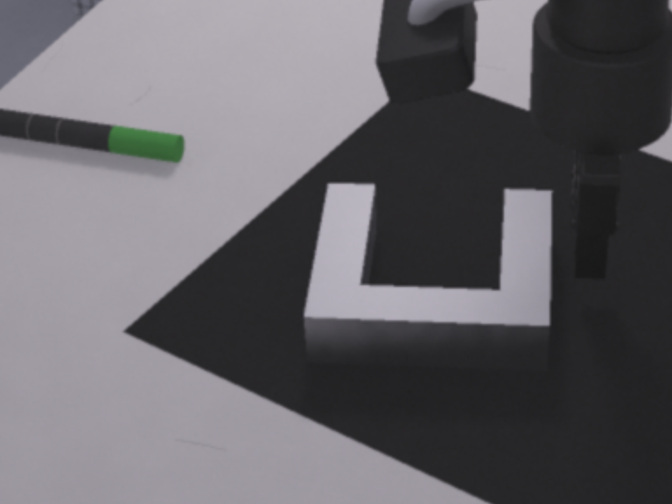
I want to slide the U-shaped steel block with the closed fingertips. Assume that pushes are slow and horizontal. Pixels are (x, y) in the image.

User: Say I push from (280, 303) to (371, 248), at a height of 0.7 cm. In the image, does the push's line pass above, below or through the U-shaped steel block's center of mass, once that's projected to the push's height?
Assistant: Above it

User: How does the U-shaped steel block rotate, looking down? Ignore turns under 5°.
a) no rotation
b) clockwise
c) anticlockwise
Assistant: b
